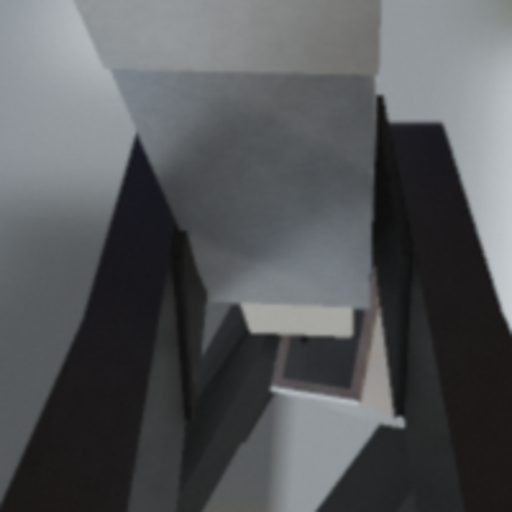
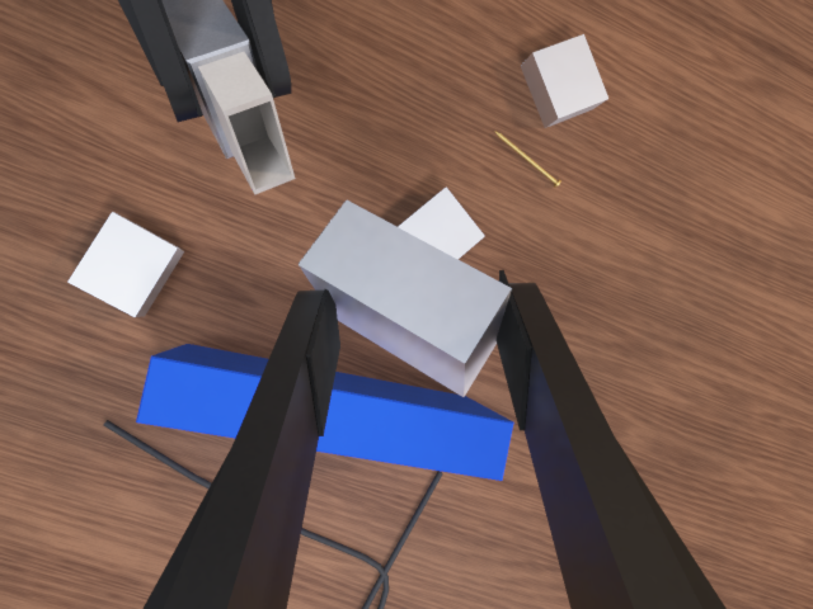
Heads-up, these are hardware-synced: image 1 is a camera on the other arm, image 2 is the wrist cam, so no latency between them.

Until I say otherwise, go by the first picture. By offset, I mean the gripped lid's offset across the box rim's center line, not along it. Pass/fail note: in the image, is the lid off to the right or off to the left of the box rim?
Off to the right
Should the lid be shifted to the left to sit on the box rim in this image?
Yes
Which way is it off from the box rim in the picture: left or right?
Right
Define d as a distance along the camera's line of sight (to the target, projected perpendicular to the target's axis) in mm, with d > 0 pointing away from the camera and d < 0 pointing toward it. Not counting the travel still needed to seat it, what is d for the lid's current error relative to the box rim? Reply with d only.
2.6
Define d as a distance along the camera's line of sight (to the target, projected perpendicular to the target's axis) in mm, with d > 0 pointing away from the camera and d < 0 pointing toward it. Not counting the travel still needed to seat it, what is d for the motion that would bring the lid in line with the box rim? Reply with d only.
-2.6
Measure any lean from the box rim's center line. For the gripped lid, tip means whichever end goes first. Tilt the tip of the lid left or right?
Right
